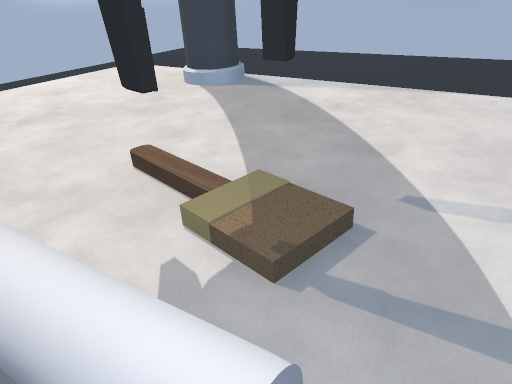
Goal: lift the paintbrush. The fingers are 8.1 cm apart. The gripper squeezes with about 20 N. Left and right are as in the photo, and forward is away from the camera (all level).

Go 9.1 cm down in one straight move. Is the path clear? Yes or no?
No
